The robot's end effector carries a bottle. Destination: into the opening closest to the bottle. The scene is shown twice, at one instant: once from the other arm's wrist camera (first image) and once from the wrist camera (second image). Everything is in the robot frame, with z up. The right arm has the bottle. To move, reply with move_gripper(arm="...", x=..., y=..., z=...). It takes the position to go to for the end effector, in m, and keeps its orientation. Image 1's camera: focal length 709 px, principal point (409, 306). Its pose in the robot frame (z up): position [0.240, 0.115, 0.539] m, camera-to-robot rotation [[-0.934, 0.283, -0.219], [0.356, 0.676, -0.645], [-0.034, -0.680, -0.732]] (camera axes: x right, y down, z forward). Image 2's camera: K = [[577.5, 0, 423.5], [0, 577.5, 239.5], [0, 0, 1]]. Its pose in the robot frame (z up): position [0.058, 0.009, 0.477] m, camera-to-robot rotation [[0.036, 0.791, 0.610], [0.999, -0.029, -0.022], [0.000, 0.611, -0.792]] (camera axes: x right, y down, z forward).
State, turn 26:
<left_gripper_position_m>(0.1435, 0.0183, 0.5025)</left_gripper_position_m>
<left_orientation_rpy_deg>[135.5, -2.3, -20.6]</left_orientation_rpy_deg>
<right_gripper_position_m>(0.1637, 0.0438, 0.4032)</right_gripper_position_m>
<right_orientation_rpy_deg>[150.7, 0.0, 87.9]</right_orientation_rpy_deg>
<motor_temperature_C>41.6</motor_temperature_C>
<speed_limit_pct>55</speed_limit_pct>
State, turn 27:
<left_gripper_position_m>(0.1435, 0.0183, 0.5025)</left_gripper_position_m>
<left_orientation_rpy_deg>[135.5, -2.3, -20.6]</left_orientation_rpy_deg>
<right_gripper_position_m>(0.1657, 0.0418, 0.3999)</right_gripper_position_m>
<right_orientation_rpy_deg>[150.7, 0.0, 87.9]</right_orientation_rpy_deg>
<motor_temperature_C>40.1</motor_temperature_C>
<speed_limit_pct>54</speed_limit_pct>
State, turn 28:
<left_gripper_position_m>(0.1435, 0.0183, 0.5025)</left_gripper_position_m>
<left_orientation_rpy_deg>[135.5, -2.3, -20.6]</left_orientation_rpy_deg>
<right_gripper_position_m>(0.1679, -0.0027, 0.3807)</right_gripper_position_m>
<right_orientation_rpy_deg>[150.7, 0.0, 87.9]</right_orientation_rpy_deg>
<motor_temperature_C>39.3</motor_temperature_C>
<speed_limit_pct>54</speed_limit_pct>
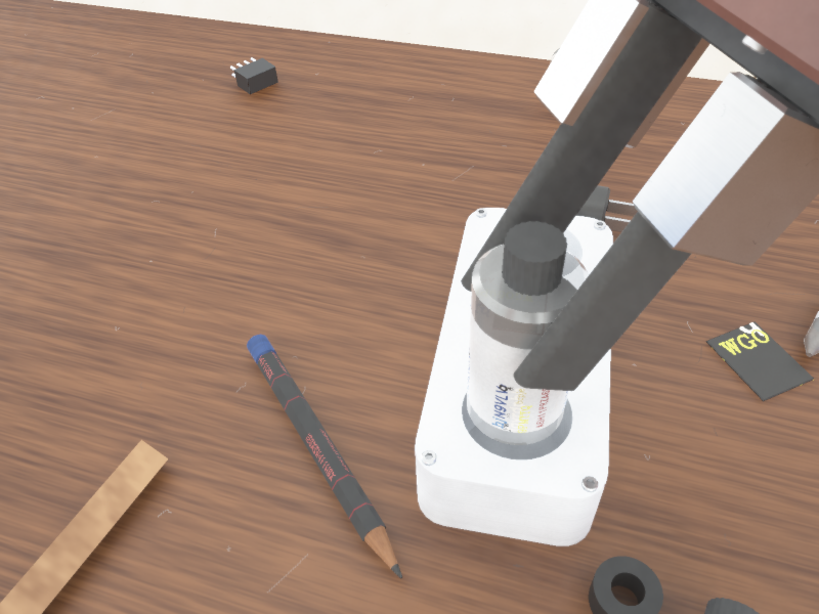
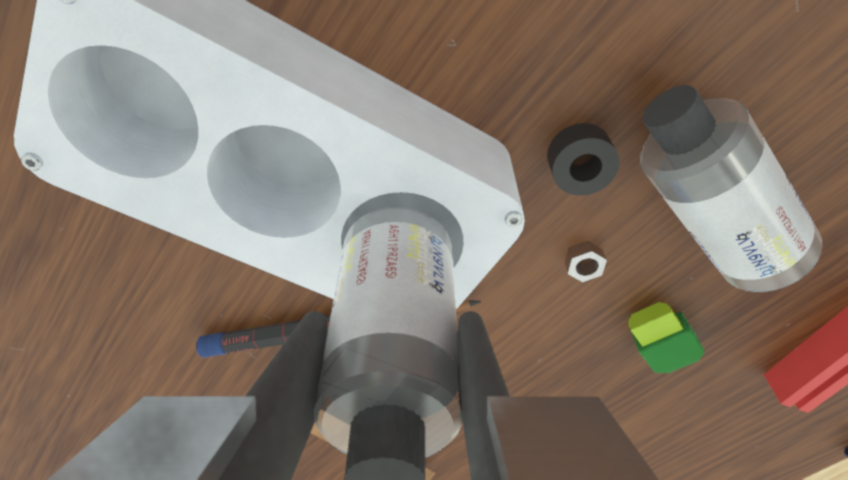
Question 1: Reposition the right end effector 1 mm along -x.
move_gripper(arm="right", x=0.1669, y=-0.0027, z=0.3807)
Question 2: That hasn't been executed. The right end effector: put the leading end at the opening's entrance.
move_gripper(arm="right", x=0.1676, y=-0.0014, z=0.3794)
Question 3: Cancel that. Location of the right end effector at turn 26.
(0.1637, 0.0438, 0.4032)
